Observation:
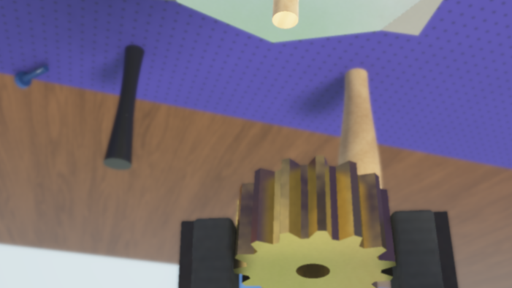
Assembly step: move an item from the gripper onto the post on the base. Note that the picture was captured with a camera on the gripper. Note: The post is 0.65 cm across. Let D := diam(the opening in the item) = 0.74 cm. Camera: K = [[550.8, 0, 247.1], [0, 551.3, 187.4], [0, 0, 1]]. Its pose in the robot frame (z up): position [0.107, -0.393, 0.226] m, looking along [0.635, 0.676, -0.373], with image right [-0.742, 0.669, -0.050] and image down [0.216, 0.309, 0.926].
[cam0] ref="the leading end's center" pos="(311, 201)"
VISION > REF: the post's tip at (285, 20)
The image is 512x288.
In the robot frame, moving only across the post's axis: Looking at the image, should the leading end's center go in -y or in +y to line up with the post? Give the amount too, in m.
-y, 0.0114 m

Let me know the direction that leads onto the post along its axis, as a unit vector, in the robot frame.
[0.00, 0.00, -1.00]

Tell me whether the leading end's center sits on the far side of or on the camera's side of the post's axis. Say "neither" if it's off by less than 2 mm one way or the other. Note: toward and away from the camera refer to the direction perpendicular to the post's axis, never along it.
far side

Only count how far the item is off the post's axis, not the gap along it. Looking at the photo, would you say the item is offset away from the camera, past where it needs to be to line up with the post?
Yes

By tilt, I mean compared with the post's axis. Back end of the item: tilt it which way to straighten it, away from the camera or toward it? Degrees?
Away from the camera, 12°

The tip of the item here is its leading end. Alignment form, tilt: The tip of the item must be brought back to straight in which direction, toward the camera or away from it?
The tip must be brought back 12° toward the camera.

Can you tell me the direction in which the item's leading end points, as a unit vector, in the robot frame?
[0.14, 0.16, -0.98]

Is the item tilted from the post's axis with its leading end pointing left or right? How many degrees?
left, 1 degree
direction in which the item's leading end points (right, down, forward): [0.05, -0.82, 0.56]
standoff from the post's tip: 0.0457 m
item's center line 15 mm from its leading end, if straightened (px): (311, 263)
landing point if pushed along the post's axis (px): (312, 41)
